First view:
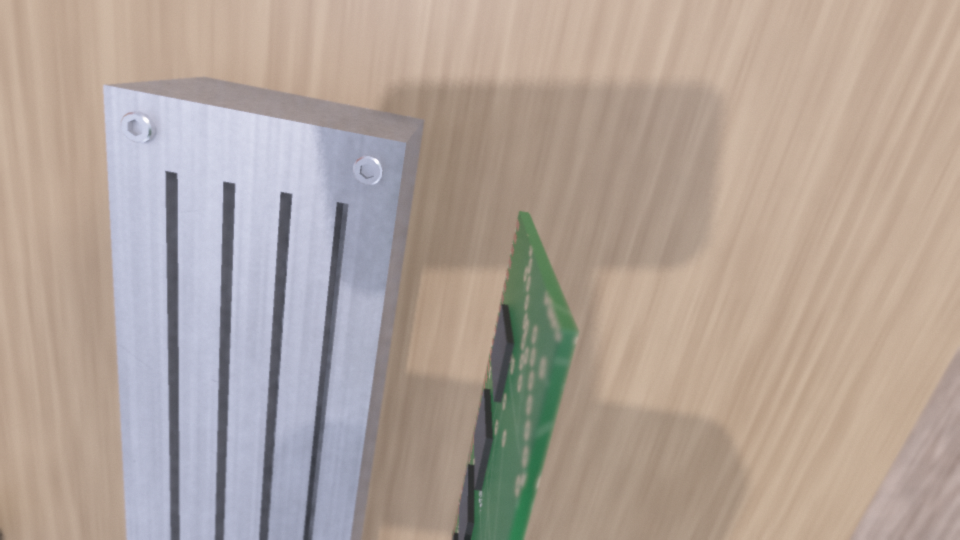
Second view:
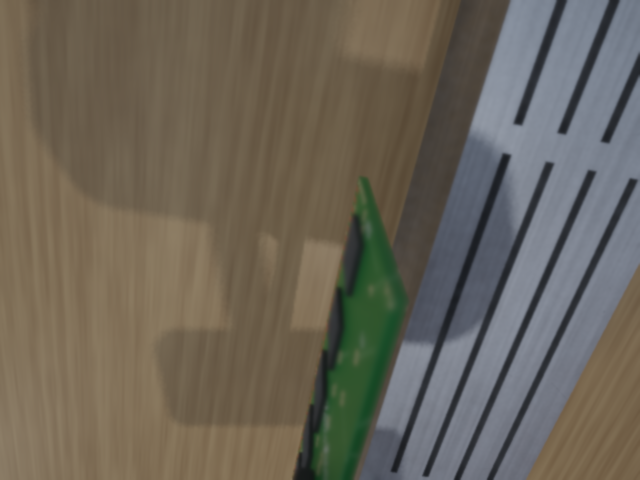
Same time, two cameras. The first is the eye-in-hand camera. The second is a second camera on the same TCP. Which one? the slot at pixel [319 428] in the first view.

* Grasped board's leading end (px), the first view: (471, 461)
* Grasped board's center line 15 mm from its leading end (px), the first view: (471, 525)
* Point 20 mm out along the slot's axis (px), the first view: (287, 503)
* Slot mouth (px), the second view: (441, 339)
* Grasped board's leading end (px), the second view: (318, 375)
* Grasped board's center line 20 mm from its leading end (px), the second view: (317, 450)
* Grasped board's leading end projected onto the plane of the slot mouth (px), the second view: (318, 343)
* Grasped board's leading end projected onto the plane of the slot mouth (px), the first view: (471, 421)

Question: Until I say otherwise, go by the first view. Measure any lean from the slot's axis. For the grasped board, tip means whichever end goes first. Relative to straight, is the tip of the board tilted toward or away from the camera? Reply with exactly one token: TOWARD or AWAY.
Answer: AWAY

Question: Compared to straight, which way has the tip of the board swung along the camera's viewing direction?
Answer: Away from the camera

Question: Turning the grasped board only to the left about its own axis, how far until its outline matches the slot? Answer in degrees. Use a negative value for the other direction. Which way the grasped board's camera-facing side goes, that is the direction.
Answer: -1

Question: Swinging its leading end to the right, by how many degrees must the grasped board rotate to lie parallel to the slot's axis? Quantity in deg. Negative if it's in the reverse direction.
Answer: 0

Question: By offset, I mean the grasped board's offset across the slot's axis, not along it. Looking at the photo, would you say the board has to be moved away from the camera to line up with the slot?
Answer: Yes

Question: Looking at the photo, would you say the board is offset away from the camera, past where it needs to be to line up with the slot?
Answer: No
